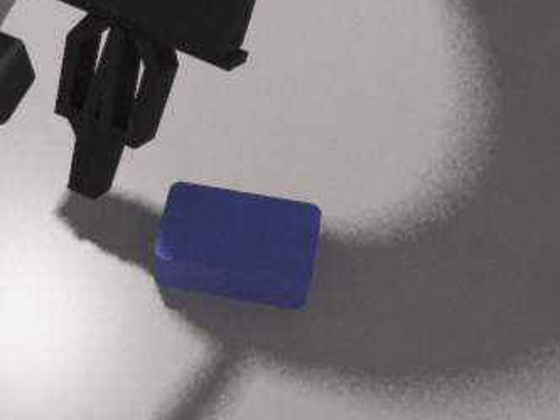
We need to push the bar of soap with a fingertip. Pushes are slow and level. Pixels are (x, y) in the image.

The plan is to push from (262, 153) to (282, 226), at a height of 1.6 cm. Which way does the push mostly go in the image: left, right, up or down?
down

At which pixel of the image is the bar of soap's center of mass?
(236, 244)

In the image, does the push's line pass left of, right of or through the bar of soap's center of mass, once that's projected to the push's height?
Right of it

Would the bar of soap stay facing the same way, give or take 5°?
No.
